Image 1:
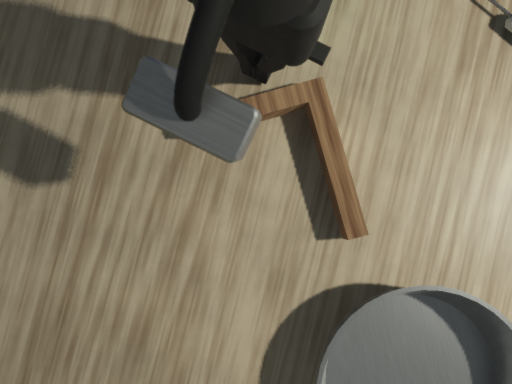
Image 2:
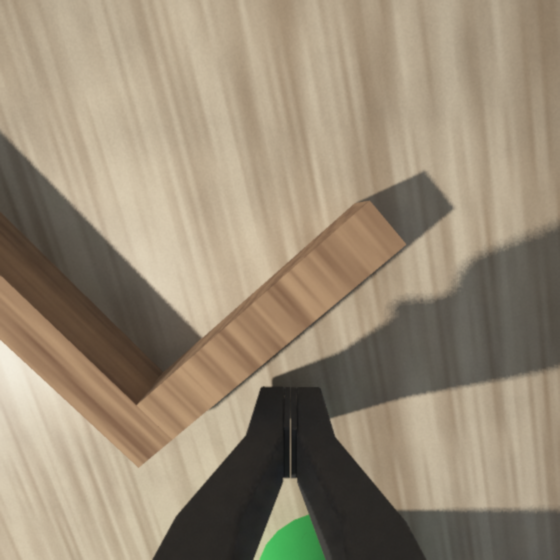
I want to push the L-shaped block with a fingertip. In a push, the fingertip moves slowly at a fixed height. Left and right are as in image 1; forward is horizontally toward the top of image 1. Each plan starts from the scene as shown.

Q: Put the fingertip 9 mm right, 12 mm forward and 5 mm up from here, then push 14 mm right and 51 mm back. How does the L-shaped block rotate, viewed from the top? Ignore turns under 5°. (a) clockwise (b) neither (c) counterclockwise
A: b

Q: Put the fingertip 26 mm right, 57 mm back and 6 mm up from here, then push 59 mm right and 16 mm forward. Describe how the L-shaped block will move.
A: It slides, and turns clockwise by about 10° (seen from above).

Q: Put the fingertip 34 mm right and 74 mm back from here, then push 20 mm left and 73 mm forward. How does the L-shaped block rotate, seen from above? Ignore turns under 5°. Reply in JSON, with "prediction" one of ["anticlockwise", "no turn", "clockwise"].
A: {"prediction": "no turn"}
